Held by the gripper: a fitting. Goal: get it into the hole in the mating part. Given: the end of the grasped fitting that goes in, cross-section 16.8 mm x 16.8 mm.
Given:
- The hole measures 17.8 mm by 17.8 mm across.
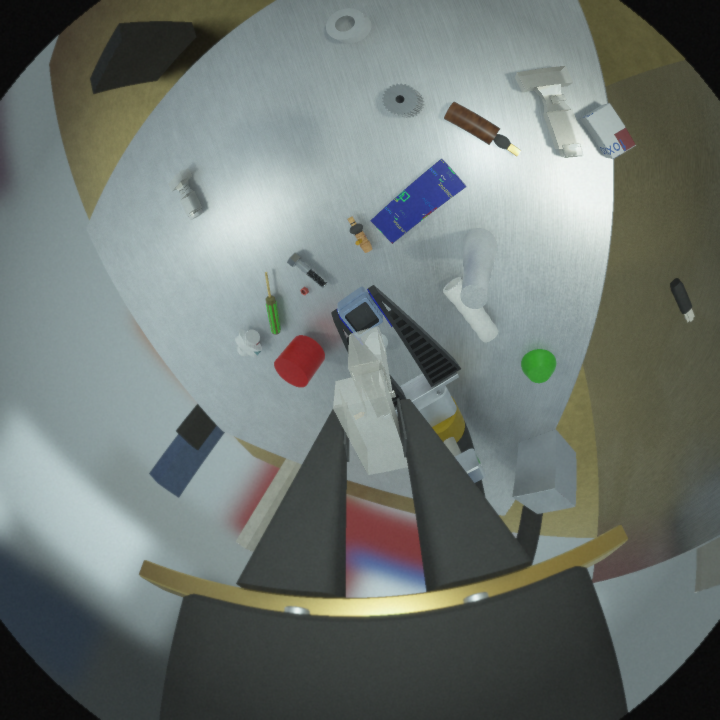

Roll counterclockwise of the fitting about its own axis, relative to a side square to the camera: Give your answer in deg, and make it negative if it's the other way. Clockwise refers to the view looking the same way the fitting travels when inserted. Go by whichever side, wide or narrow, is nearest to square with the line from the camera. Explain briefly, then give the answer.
Across its leading end, its midline runs from x=354, y=345 to x=381, y=337
Square to the camera, that would run from x=354, y=342 to x=382, y=340
So it's rolled about 12° counterclockwise
Answer: 12

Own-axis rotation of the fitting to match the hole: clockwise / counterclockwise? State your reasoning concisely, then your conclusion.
Across its leading end, its midline runs from x=354, y=345 to x=381, y=337
Matched to the hole, that would run from x=356, y=348 to x=379, y=334
So it's rolled about 17° clockwise
Answer: counterclockwise

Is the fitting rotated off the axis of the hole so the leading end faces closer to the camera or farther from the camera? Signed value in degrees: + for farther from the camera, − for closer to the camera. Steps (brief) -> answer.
Leading end at x=368, y=341
50 mm back along its center line: x=372, y=399
If it were straight, that would be at x=383, y=394
The difference has a component of 2.5 px farther from the camera
At about 1.83 px/mm, that's 2.5 / 1.83 = 1.4 mm
Its back end leans asin(1.4 / 50) = 2° that way, so its leading end points closer to the camera
Answer: -2

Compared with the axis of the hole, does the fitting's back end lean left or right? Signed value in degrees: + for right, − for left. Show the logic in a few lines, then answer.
Leading end at x=368, y=341
50 mm back along its center line: x=372, y=399
If it were straight, that would be at x=383, y=394
The difference has a component of 11.6 px left
At about 2.37 px/mm, that's 11.6 / 2.37 = 4.9 mm
Its back end leans asin(4.9 / 50) = 6° that way, so its leading end points right
Answer: -6

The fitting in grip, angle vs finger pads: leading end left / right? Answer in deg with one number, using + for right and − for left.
0

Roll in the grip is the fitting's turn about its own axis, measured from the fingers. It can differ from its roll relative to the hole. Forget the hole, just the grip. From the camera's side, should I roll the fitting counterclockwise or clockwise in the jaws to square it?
clockwise
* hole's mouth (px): x=362, y=318
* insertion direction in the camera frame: [-0.10, -0.50, 0.86]
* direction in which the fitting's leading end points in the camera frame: [-0.01, -0.55, 0.84]
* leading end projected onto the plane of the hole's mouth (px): x=362, y=321
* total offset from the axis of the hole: 1.9 mm
